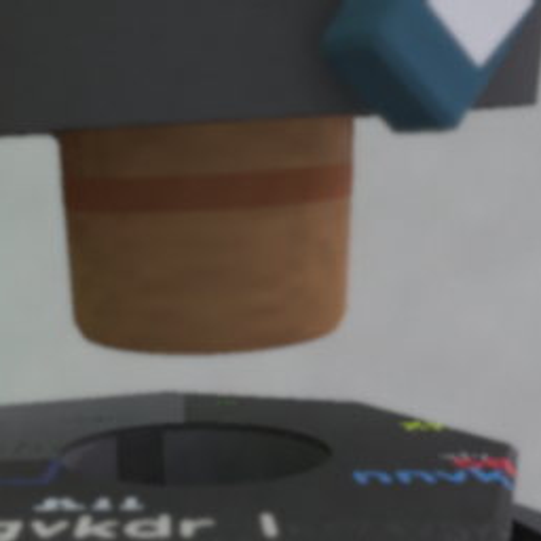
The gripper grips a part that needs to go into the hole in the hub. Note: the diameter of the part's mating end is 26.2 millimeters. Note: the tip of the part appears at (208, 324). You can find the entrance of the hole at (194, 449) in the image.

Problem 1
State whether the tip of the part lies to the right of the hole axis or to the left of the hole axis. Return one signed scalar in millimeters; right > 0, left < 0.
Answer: 1.5
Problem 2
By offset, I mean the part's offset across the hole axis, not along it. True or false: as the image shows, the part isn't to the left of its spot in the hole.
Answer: True
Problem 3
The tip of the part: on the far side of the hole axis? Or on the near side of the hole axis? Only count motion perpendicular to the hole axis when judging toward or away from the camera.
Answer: Far side
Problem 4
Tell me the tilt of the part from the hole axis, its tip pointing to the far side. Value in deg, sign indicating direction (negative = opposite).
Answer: 6.7
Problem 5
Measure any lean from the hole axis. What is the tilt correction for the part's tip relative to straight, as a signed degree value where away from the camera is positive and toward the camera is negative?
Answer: -6.7°
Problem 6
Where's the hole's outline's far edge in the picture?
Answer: (195, 421)
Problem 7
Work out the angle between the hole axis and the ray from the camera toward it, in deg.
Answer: 76.6 degrees
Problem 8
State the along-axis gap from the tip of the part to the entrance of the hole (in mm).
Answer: 12.0 mm
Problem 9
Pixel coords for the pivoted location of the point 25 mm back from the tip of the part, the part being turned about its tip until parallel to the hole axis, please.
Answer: (208, 39)
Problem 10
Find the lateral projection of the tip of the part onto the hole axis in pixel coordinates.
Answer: (193, 326)
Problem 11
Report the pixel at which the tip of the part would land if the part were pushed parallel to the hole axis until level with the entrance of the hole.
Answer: (208, 445)
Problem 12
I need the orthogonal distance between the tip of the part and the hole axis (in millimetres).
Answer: 2.3 mm
